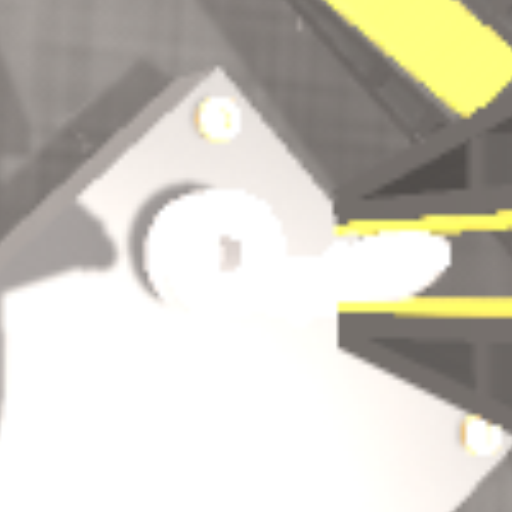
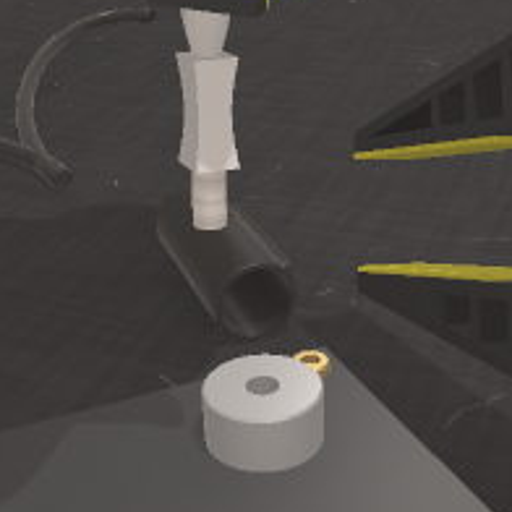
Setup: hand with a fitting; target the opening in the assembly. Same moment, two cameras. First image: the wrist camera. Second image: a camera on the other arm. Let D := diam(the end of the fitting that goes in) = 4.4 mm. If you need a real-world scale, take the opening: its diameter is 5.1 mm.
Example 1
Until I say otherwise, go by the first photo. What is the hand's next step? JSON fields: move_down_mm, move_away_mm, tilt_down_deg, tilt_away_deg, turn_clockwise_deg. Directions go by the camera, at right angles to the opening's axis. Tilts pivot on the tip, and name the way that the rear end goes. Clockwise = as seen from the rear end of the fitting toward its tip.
{"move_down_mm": -5.8, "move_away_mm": 4.5, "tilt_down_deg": 6, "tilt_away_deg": 1, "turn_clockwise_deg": 0}
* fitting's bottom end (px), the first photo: (272, 297)
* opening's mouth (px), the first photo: (226, 253)
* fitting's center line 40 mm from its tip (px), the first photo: (410, 261)
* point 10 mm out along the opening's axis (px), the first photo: (252, 253)
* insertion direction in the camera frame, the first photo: [-0.36, 0.02, 0.93]
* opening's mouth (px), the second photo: (262, 385)
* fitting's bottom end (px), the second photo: (210, 224)
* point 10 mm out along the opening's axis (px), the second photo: (260, 327)
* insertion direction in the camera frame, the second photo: [0.01, 0.92, 0.40]
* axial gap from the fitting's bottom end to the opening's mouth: 28.3 mm
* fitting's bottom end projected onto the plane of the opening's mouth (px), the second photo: (220, 402)
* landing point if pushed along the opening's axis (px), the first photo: (196, 295)
